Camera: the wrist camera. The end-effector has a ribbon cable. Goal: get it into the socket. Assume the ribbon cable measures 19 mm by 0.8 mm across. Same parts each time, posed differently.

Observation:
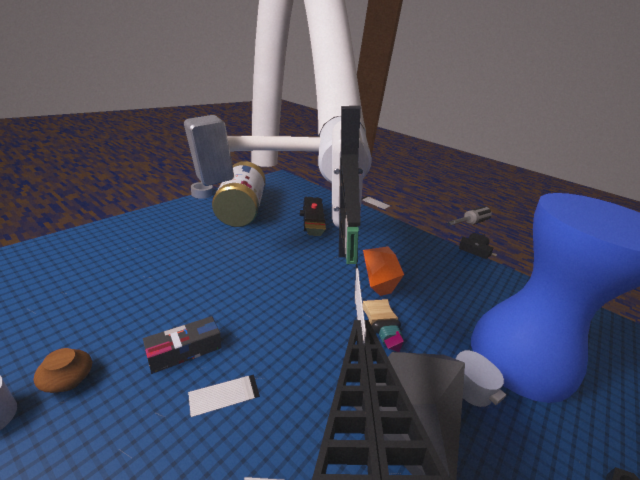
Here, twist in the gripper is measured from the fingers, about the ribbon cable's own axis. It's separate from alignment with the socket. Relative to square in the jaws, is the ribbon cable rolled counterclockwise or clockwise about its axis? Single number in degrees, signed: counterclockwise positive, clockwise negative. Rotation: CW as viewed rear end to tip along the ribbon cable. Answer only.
0
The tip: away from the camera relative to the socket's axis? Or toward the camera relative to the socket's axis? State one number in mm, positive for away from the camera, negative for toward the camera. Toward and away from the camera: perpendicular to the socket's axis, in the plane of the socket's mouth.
0.0
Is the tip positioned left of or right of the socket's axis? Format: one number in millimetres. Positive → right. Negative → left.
0.0
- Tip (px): [355, 277]

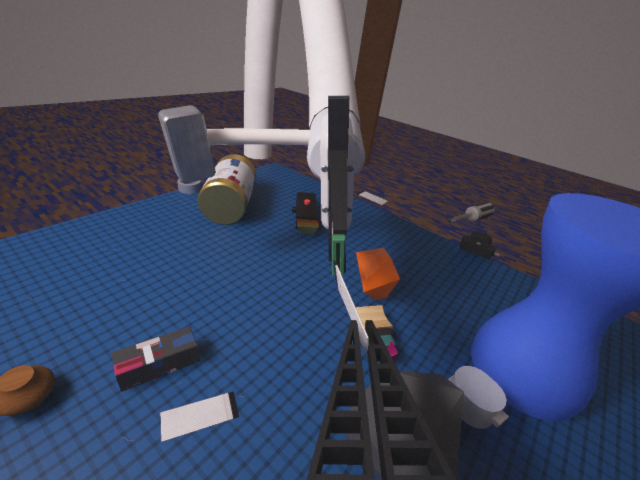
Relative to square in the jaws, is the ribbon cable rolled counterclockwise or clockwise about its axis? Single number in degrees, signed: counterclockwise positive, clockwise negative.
6
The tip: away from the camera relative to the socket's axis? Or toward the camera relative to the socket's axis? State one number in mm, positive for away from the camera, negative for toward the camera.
2.9
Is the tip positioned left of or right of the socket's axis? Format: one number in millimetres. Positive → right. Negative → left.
-1.7
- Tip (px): [335, 272]

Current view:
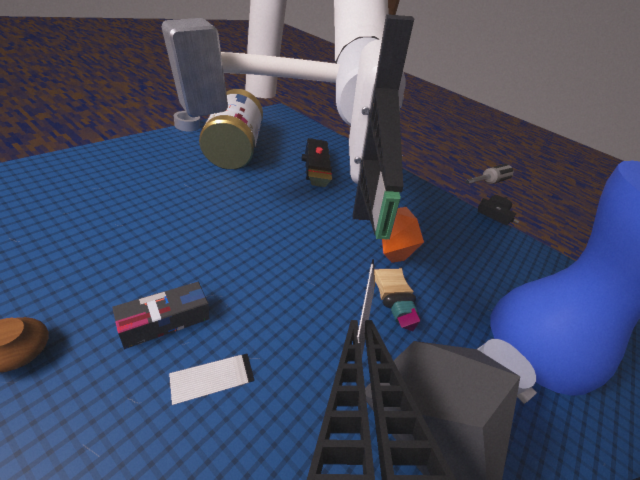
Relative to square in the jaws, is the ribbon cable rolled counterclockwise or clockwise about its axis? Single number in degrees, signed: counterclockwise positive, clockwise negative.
7
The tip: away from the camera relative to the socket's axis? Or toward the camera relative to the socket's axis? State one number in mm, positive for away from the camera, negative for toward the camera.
32.7
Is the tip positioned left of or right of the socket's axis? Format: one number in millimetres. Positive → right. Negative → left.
-10.7
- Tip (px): [373, 272]

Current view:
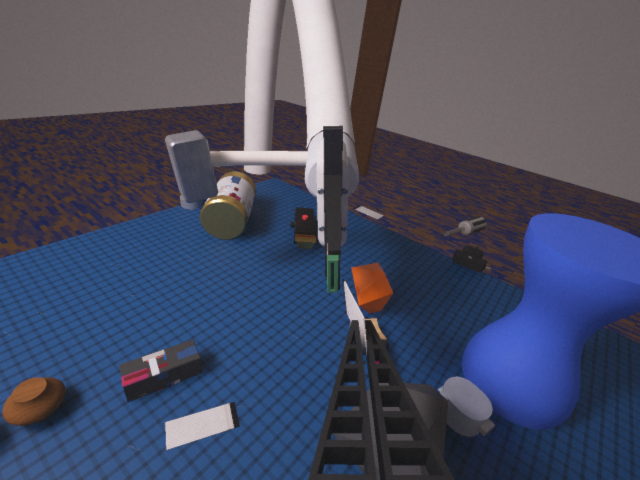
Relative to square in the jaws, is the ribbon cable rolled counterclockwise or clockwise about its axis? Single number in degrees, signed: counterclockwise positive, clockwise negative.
6
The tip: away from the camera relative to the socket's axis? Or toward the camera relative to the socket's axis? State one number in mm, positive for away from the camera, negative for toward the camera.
1.4
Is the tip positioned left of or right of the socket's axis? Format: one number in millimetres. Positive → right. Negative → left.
6.4
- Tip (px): [344, 294]
